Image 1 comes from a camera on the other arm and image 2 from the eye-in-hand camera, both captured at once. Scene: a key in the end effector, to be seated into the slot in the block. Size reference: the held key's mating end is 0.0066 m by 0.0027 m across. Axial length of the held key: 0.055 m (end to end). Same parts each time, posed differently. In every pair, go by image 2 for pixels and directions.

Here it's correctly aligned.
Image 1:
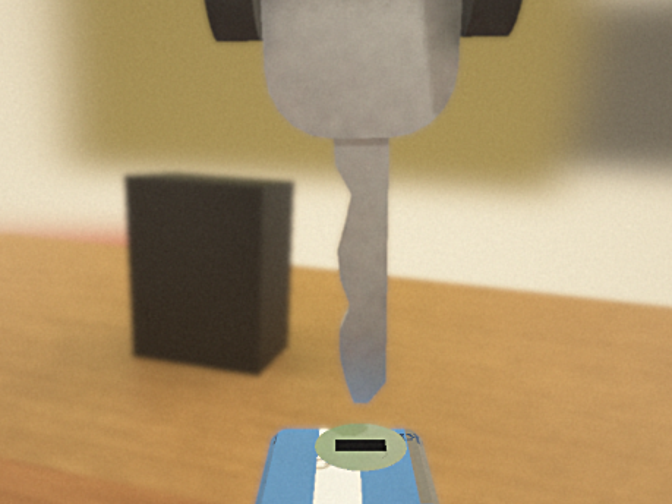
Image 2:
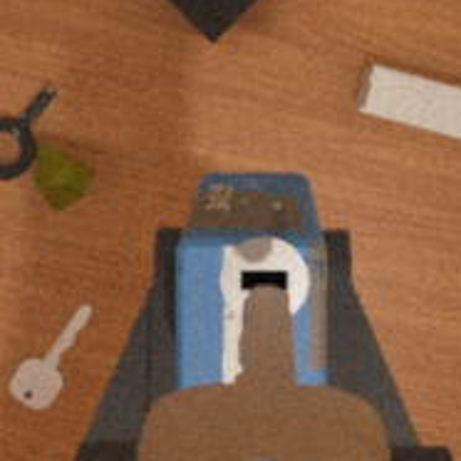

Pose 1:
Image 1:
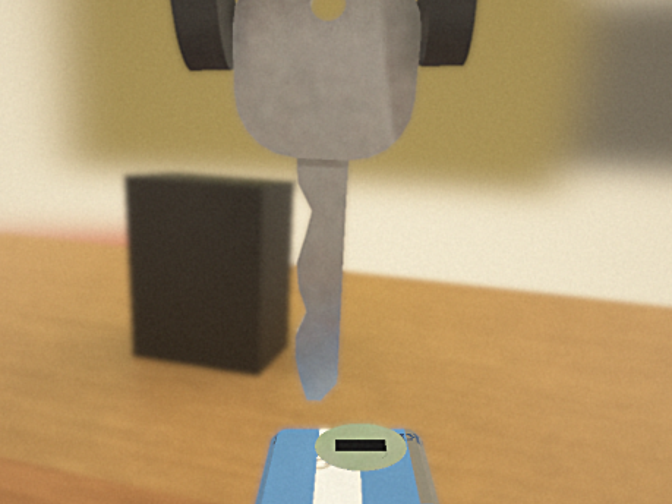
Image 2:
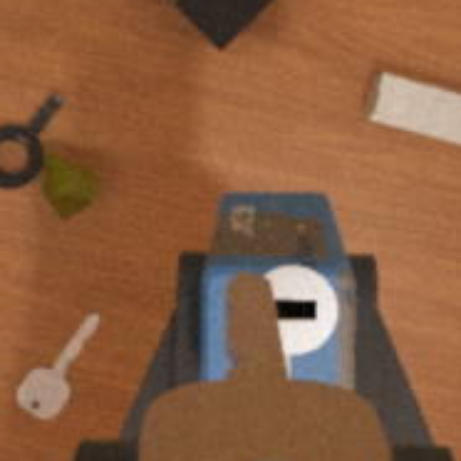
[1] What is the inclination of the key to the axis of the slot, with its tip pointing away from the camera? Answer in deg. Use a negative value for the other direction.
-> -3
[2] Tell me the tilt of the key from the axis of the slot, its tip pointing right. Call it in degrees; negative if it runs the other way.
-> -3
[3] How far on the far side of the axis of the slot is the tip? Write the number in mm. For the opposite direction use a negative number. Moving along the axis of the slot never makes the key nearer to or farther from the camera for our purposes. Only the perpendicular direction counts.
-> -5.5
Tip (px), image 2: [244, 281]
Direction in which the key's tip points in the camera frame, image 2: [-0.03, -0.10, 0.99]

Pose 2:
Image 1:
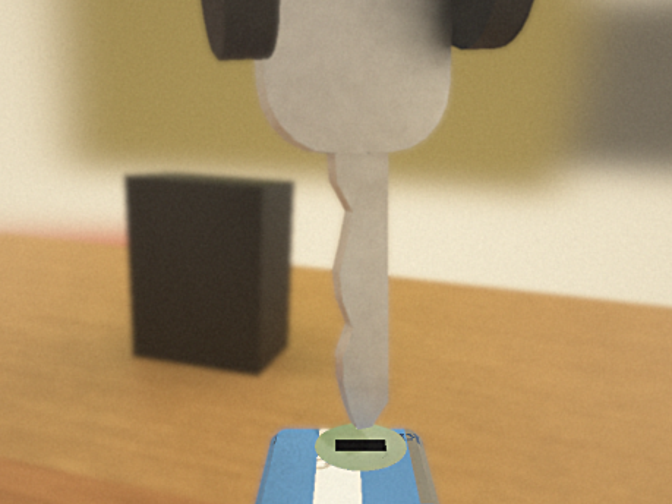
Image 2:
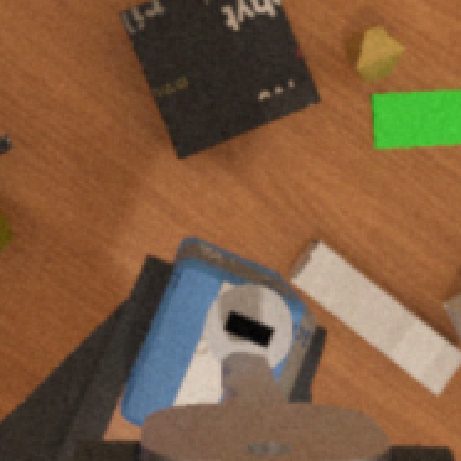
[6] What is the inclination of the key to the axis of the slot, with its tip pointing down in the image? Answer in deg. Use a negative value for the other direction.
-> 1
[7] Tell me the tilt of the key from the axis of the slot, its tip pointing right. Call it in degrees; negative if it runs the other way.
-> 0
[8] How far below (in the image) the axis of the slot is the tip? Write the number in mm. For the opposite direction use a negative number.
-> 3.5
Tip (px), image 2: [239, 362]
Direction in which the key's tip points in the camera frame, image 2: [-0.04, 0.15, 0.99]

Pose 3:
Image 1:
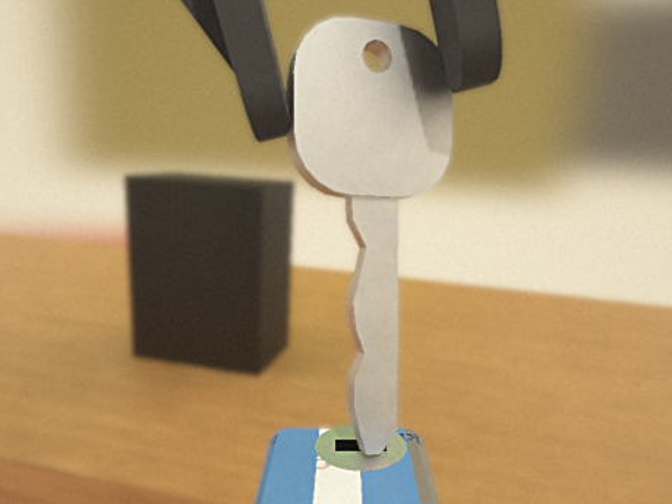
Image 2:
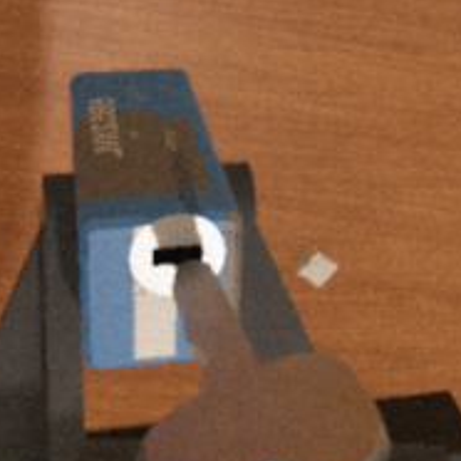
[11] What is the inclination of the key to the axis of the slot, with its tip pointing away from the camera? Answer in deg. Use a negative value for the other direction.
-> 12
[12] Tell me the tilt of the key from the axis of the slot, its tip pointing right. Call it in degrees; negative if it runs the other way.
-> -3
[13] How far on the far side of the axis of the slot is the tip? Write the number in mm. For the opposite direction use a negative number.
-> 2.6
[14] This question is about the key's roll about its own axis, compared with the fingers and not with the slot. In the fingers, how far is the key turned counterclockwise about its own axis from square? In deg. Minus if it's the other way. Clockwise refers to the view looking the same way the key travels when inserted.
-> 21
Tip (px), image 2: [186, 271]
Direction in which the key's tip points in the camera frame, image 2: [-0.20, -0.14, 0.97]

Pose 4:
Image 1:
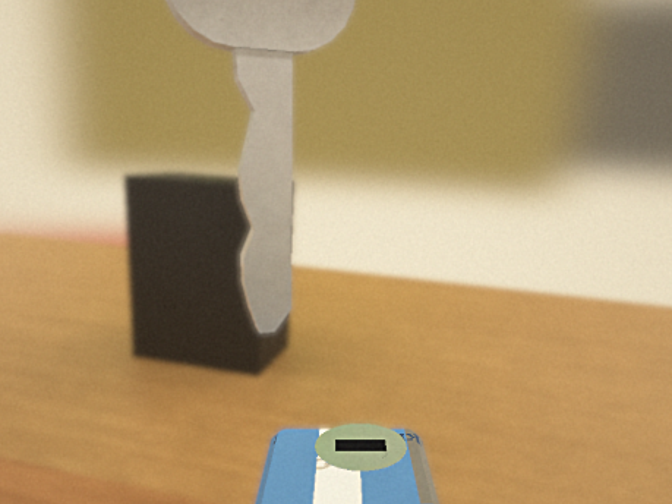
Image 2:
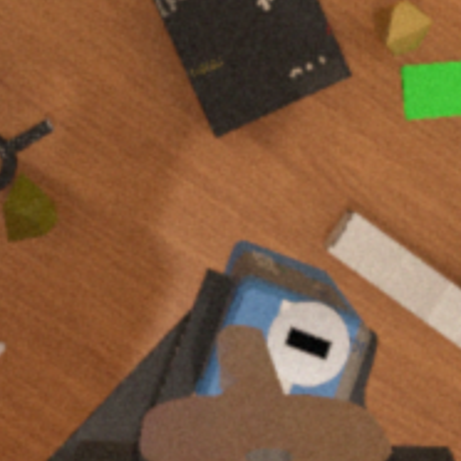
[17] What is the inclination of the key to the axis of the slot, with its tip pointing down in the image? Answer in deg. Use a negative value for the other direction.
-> -1
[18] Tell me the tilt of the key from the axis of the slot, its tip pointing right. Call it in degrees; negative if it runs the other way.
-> -2
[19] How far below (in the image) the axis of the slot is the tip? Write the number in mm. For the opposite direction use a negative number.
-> -5.0
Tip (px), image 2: [236, 334]
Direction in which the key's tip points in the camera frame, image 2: [-0.06, 0.07, 1.00]

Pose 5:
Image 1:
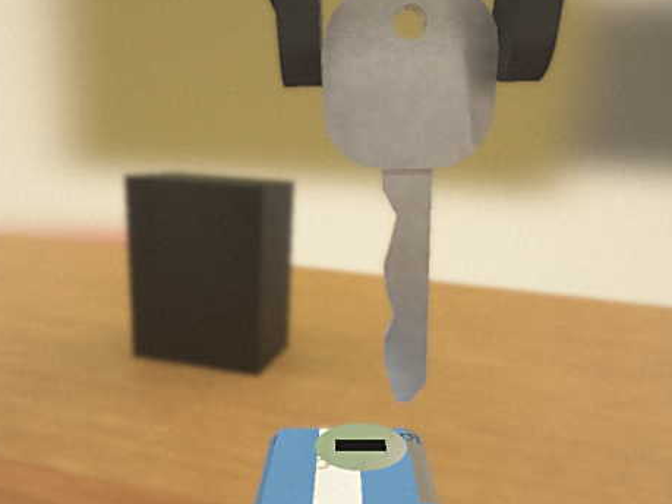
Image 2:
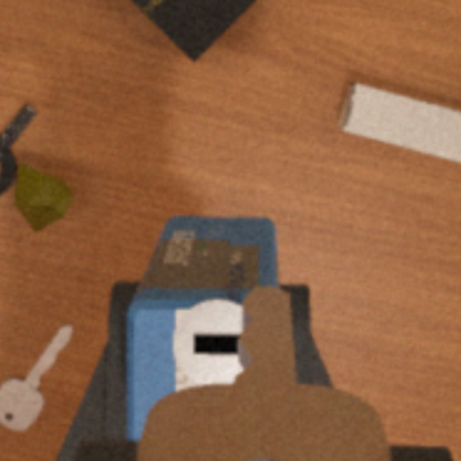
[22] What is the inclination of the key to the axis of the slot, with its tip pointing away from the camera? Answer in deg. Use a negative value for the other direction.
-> 0
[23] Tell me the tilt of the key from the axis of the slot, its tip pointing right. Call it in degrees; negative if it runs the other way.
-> 0
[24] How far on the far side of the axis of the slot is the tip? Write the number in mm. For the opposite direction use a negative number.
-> -8.4
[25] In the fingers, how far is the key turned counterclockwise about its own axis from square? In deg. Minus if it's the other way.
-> 0
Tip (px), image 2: [264, 295]
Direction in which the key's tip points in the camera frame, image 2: [0.03, -0.05, 1.00]
